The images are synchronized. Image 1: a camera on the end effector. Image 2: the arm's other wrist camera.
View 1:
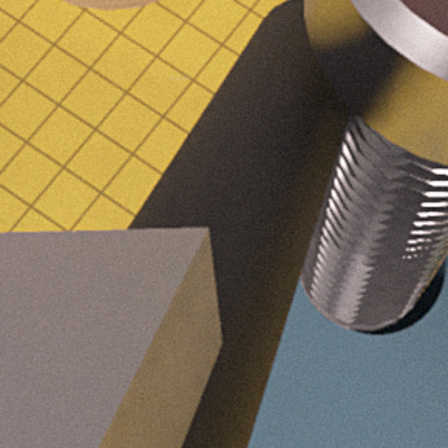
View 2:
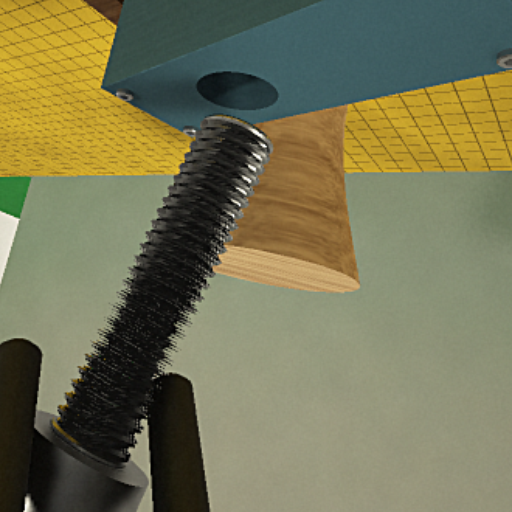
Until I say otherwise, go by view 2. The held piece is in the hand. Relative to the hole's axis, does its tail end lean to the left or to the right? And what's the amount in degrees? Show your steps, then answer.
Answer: Tip at (238, 133)
50 mm back along its center line: (151, 311)
If it were straight, that would be at (201, 330)
The difference has a component of 52.5 px to the left
At about 4.33 px/mm, that's 52.5 / 4.33 = 12.1 mm
Its tail end leans asin(12.1 / 50) = 14° that way, so its tip points to the right
Answer: 14° left
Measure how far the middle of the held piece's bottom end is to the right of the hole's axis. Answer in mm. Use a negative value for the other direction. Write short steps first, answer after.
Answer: Tip at (238, 133), hole at (236, 92)
Gap along the axis ≈ 12.1 mm
Pushed straight in, it lands at (246, 91)
Its miss has a component of 9.5 px to the right
Scale that way ≈ 3.87 px/mm
Offset = 9.5 / 3.87 = 2.5 mm
Answer: 2.5
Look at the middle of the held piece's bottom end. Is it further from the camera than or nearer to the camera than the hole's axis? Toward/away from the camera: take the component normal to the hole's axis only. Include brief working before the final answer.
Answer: Tip at (238, 133), hole at (236, 92)
Gap along the axis ≈ 12.1 mm
Pushed straight in, it lands at (246, 91)
Its miss has a component of 2.0 px nearer to the camera
Scale that way ≈ 1.73 px/mm
Offset = 2.0 / 1.73 = 1.2 mm
Answer: Nearer
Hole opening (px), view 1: (380, 269)
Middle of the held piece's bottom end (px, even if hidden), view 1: (362, 268)
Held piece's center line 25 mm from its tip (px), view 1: (386, 216)
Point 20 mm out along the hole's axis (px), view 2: (223, 161)
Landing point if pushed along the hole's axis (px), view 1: (369, 281)
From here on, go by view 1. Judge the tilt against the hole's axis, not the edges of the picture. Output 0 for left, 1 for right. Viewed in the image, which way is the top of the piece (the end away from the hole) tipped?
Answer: 1
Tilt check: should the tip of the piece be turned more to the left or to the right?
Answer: right
